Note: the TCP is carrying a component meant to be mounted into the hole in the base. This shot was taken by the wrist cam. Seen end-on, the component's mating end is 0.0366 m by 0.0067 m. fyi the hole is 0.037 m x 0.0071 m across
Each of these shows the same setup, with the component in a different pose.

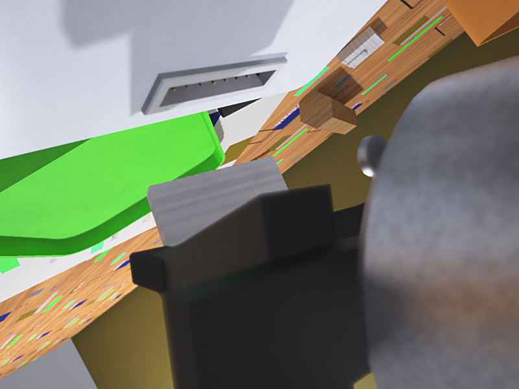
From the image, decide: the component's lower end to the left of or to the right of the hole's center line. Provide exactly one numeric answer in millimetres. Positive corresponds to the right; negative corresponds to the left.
-15.3
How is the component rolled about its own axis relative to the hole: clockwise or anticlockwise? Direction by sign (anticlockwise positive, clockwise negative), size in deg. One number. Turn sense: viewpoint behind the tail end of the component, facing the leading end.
+15
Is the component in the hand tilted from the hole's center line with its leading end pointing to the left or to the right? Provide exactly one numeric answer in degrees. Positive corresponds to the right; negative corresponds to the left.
+9
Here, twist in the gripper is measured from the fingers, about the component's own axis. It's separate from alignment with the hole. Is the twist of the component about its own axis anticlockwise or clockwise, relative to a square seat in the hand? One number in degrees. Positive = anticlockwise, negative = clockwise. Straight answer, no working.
+15
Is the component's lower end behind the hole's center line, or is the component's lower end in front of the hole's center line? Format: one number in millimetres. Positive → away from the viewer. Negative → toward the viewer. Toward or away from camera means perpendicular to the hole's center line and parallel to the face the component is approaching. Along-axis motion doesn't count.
+10.1
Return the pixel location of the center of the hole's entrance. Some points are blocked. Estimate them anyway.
(223, 86)

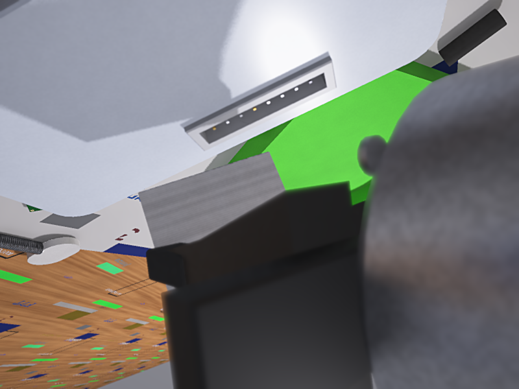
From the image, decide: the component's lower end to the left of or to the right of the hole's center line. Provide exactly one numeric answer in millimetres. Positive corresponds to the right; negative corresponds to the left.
-21.1
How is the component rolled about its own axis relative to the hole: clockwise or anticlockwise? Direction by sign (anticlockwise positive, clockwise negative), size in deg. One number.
-20
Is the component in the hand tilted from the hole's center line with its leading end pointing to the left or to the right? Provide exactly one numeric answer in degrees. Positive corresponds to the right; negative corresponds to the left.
-1
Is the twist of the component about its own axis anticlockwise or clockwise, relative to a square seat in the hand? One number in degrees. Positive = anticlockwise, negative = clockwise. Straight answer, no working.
+29
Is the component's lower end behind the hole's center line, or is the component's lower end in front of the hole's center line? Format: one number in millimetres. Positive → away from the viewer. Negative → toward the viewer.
+4.5
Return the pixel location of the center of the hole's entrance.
(263, 110)

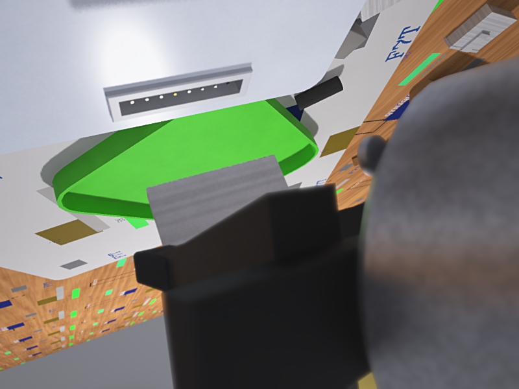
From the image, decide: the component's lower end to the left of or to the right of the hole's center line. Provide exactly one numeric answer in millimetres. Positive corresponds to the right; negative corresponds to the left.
0.0
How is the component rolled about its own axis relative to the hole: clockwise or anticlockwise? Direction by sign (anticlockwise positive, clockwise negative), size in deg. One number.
0
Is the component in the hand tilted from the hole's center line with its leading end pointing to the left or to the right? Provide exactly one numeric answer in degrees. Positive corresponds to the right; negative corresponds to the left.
0
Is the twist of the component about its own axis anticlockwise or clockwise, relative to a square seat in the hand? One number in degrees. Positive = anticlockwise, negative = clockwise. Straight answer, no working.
+21
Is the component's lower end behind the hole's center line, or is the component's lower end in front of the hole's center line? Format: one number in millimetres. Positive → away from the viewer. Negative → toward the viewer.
0.0
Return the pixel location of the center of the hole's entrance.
(183, 97)

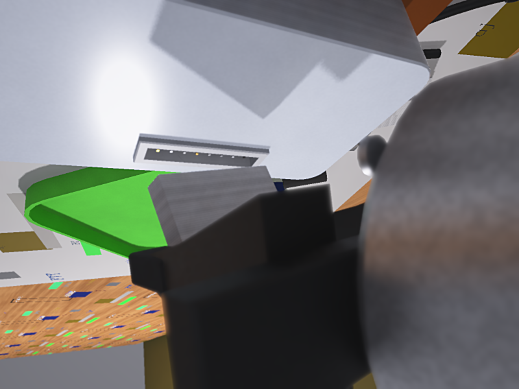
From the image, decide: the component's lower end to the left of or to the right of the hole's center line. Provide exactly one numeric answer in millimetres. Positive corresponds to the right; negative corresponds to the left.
+1.9
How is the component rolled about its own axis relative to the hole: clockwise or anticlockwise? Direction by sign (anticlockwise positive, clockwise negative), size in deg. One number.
-13
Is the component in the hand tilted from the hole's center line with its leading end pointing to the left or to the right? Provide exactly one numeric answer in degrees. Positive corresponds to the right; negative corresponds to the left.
-14
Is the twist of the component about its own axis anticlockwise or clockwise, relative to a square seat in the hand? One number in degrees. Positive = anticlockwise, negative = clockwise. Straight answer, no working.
-5
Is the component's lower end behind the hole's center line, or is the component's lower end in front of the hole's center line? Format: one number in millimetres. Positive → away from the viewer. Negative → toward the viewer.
-14.9
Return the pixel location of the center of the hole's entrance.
(203, 158)

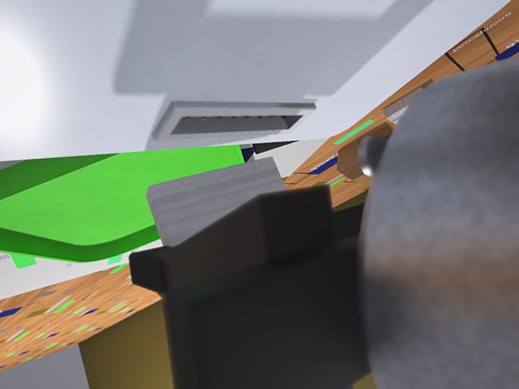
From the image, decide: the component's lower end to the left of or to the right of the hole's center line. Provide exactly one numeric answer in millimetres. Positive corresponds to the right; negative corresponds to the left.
-12.4
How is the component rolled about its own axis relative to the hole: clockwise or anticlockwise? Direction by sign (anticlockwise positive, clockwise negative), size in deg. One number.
+12
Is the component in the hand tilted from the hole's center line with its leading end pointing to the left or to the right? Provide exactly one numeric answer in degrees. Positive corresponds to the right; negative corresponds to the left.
-1
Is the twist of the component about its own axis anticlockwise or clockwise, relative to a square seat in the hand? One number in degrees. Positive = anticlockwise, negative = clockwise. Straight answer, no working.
+12
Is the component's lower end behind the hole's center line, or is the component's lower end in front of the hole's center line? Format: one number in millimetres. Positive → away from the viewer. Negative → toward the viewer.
+13.2
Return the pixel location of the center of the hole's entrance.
(243, 124)

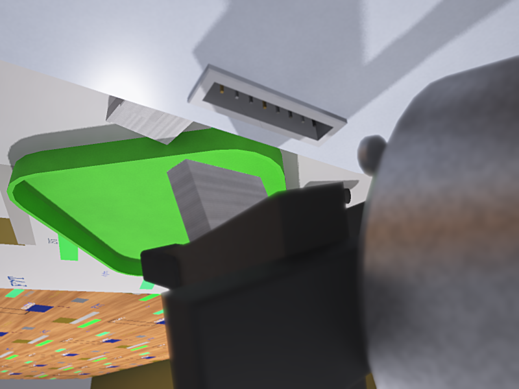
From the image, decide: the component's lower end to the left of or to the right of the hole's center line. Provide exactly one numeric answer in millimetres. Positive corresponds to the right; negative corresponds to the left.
-15.3
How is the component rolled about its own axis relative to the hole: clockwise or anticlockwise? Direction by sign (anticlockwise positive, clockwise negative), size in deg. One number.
-25
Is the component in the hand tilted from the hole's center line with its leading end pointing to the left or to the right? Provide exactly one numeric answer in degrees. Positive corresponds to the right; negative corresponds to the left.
-17
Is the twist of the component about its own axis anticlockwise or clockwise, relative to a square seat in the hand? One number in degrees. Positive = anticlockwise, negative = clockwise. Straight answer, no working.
-25
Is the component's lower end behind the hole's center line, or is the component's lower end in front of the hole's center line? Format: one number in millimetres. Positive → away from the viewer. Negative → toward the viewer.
+13.3
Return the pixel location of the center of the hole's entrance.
(272, 114)

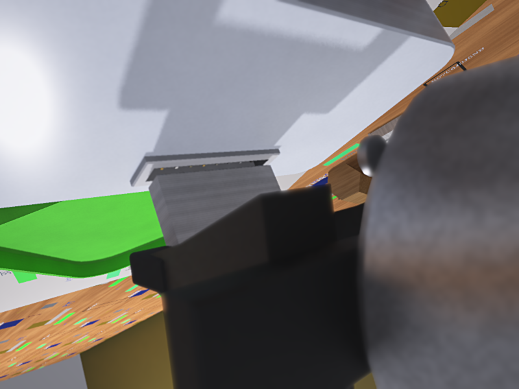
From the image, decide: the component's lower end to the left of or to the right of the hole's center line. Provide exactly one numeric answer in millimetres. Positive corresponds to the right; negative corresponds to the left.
0.0
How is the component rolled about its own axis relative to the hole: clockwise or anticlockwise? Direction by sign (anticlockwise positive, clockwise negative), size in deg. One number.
0
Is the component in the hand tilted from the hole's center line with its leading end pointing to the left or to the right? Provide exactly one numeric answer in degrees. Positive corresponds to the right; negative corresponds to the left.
0
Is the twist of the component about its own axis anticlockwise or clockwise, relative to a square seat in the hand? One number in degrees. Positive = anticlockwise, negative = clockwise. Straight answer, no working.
0
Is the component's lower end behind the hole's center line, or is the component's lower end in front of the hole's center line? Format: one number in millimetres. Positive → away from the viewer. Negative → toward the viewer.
0.0
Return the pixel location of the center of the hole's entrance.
(212, 169)

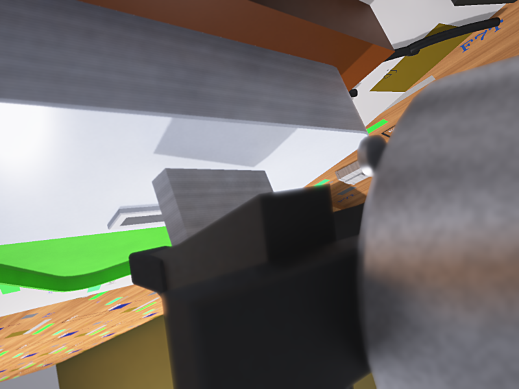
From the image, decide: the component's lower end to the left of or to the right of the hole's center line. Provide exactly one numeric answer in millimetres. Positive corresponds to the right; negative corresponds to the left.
+15.0
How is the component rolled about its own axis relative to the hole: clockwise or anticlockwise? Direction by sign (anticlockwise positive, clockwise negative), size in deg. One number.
-8
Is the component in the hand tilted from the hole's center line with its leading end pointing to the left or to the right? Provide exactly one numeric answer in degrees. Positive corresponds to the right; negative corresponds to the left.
-2
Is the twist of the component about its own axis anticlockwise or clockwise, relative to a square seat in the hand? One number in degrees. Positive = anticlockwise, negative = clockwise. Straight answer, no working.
-11
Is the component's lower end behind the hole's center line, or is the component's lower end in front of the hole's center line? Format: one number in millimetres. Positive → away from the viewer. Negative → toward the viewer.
-30.3
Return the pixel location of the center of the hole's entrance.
(175, 216)
